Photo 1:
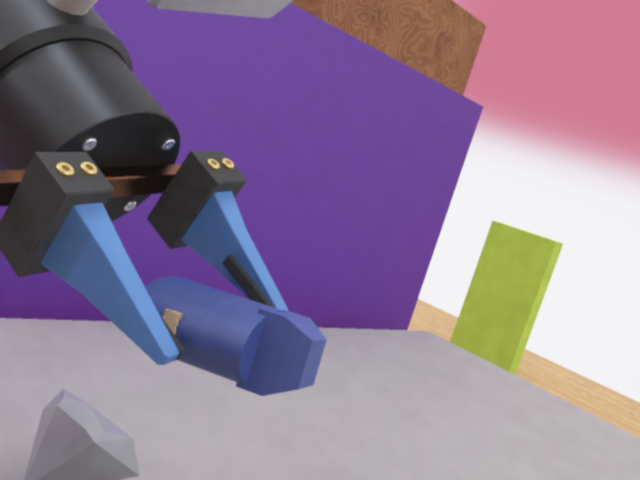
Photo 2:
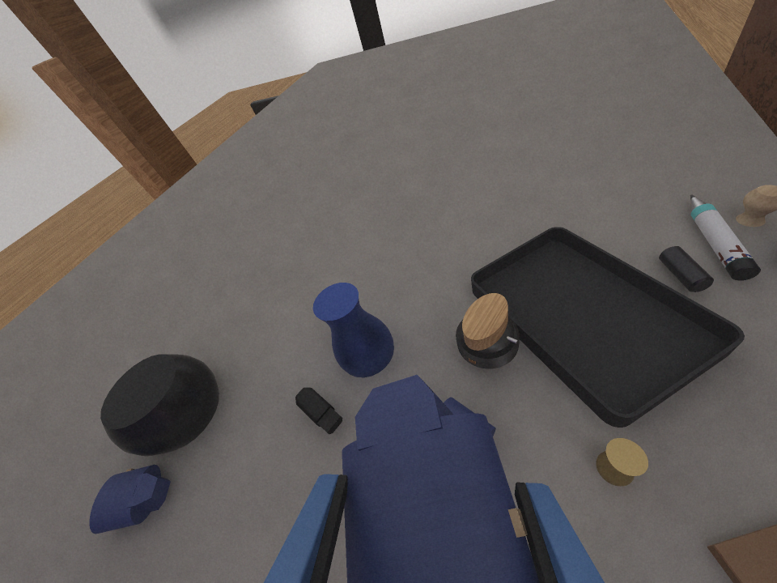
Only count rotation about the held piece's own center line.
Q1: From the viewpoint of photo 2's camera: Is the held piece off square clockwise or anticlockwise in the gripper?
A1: Anticlockwise
